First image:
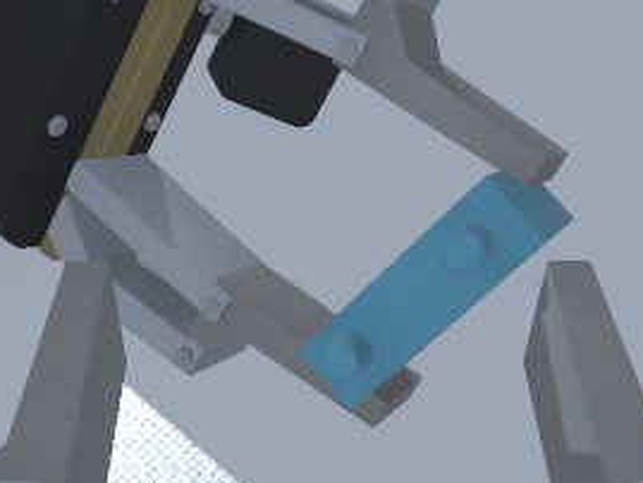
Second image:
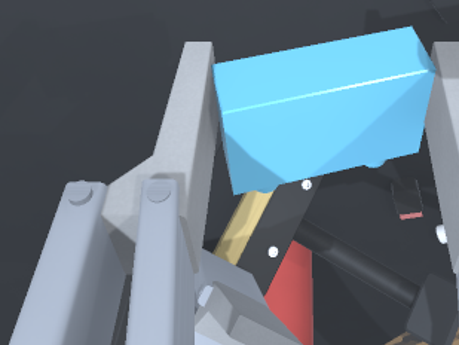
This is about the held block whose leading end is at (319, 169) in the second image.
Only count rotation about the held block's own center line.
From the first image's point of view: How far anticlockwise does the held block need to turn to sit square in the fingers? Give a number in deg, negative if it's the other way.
15
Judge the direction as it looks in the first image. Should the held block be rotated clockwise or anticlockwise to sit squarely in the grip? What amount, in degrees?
Anticlockwise, 15°
